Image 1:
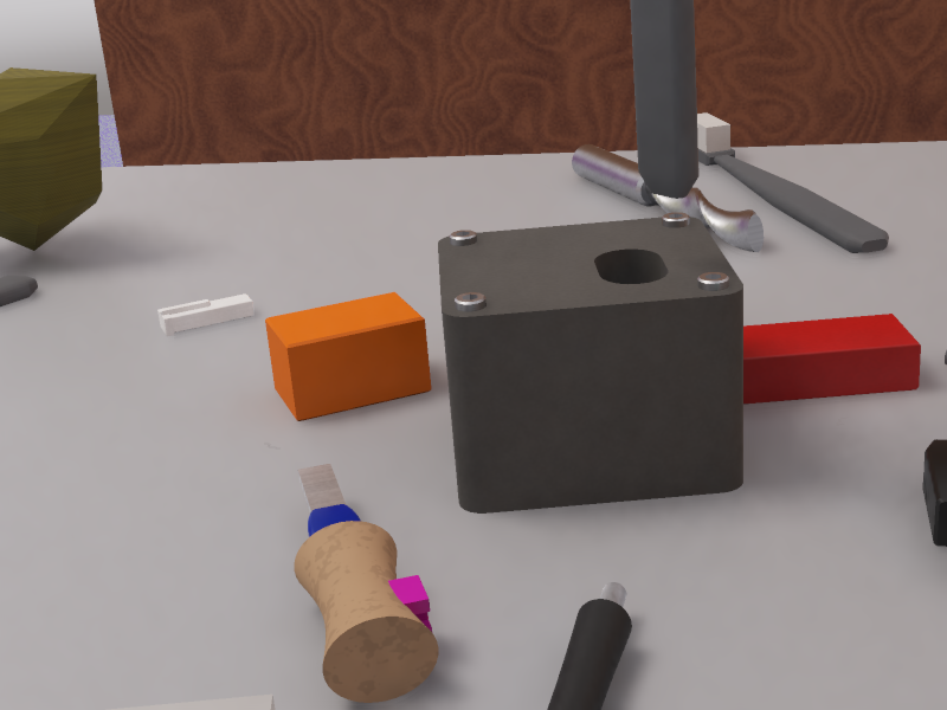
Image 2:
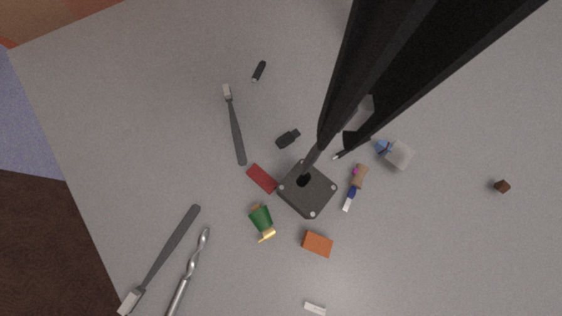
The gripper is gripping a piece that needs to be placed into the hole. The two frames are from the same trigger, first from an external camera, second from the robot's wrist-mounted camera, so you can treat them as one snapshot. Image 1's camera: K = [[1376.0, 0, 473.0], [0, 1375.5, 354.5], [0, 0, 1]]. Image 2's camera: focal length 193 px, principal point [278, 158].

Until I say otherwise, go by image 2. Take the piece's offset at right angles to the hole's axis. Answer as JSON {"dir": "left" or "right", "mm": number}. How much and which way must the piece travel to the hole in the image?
{"dir": "right", "mm": 3.5}
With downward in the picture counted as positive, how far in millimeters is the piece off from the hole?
-7.2 mm
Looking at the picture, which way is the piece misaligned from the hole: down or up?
Up
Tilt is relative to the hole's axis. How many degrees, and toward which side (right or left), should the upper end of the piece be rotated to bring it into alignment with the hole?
2° to the left
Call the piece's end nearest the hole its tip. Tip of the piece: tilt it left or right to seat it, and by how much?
Right by 2°
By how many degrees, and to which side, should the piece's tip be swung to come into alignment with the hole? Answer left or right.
2 degrees, right
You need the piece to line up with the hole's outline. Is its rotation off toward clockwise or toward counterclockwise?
It's off toward counterclockwise.
